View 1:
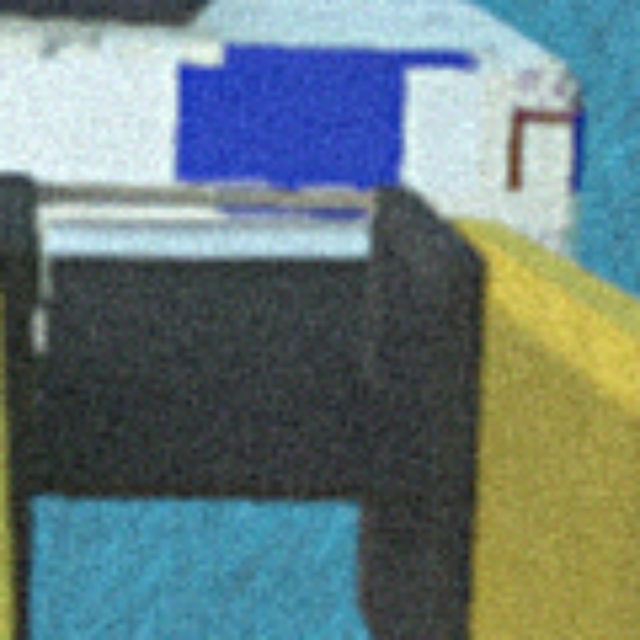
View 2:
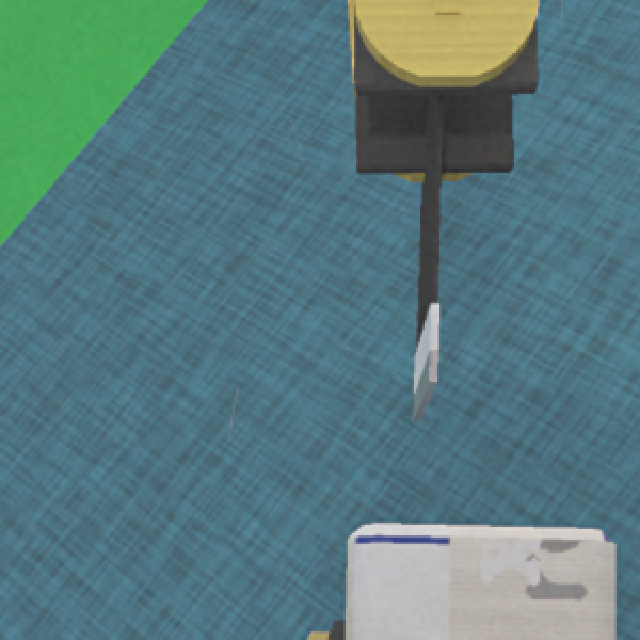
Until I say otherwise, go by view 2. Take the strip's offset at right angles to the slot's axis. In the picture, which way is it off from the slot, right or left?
left
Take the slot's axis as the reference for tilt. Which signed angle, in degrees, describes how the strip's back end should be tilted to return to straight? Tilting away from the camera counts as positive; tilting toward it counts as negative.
+2°
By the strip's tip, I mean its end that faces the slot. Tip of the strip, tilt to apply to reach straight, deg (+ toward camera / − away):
2°
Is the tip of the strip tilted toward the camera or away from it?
away
